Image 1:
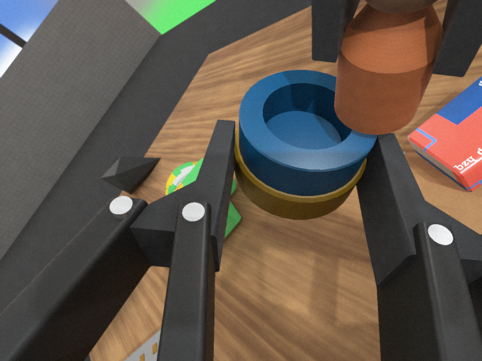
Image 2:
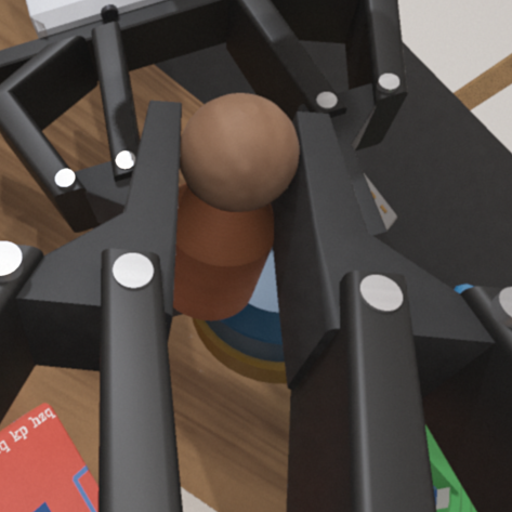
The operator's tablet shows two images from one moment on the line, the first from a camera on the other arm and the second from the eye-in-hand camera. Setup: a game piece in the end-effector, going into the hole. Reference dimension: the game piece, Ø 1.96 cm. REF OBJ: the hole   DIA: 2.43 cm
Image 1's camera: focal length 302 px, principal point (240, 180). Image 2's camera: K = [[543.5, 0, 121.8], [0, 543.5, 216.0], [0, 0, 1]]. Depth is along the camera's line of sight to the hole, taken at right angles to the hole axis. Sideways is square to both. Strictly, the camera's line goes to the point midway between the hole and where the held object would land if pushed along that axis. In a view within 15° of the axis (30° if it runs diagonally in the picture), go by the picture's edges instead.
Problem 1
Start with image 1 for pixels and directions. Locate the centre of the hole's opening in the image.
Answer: (308, 113)
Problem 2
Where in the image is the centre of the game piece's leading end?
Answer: (373, 105)
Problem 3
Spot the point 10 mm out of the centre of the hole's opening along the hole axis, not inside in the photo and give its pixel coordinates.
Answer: (316, 83)
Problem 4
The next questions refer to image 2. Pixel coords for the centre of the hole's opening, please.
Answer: (279, 256)
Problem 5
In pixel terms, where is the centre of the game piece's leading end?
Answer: (204, 277)
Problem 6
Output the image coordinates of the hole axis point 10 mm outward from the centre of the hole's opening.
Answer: (282, 233)
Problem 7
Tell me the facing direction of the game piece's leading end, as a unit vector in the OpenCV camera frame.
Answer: [-0.02, 0.61, 0.79]
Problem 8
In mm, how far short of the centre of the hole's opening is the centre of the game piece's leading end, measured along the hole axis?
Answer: 3.5 mm
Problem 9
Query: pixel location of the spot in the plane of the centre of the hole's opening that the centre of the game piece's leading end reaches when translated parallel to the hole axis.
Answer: (205, 284)
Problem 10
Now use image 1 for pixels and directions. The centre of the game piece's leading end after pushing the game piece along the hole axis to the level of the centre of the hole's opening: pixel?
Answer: (368, 114)
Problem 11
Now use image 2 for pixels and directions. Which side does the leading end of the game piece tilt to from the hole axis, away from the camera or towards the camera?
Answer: Towards
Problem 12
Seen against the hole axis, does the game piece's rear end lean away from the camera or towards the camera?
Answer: Away
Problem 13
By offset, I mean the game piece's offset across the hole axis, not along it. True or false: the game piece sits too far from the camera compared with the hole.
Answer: False
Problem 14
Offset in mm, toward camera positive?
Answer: 7.2 mm
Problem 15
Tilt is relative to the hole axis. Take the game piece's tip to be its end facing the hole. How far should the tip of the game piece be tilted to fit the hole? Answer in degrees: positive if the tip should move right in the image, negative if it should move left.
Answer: +10°
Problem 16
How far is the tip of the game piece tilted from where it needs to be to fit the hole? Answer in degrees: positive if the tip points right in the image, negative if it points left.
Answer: -10°
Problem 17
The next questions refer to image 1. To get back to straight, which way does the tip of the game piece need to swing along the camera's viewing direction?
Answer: Toward the camera
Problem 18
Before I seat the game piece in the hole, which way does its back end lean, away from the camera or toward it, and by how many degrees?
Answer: Toward the camera, by 8 degrees.
